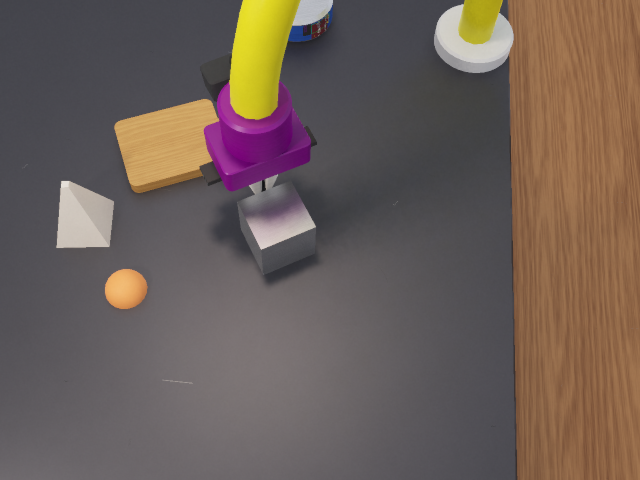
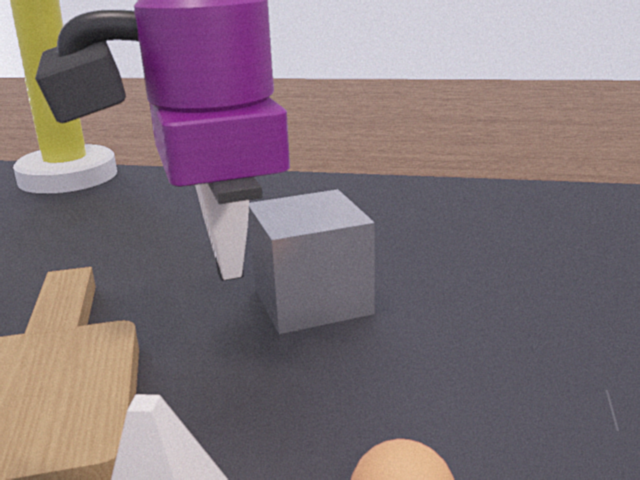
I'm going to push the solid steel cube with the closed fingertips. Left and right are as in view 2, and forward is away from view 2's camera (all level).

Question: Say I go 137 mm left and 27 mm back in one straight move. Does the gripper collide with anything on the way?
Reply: No.
